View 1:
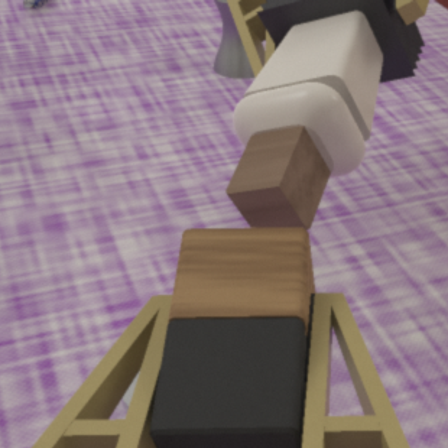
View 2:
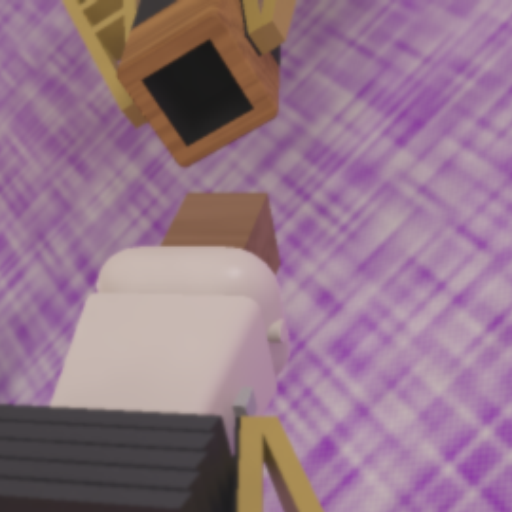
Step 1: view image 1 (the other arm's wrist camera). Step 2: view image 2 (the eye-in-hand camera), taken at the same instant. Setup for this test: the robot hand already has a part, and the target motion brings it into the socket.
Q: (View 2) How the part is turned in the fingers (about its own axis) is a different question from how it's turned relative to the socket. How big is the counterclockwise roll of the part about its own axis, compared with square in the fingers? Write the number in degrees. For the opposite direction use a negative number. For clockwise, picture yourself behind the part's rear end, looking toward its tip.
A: +8

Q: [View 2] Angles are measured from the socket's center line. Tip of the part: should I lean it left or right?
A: Left.

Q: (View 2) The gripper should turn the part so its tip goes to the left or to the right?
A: So the tip goes to the left.

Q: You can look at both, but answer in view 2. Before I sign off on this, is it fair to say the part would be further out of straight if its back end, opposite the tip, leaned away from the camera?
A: Yes

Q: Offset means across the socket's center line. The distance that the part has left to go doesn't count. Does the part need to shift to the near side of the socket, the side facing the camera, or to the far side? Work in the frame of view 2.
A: near

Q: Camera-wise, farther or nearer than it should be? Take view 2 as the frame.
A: Farther

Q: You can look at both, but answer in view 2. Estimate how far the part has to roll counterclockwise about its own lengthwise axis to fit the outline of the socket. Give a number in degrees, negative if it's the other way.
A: +23

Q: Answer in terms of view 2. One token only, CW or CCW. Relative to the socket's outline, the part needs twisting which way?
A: CCW

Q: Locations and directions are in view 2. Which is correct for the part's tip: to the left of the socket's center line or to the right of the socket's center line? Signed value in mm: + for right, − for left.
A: +7.9

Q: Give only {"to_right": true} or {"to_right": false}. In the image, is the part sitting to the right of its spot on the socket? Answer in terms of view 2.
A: {"to_right": true}
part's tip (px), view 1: [267, 212]
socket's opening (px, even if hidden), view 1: [253, 267]
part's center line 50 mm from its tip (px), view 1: [337, 42]
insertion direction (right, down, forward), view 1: [0.02, 0.82, -0.57]
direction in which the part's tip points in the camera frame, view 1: [-0.22, 0.81, -0.55]
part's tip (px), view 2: [235, 226]
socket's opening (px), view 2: [198, 94]
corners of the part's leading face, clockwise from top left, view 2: [190, 192], [267, 192], [279, 259], [206, 258]
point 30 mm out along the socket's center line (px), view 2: [181, 188]
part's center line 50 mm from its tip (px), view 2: [120, 487]
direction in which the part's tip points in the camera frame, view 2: [0.22, -0.71, 0.66]
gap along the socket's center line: 22.7 mm
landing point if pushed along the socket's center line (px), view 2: [242, 154]
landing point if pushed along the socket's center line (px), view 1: [258, 312]
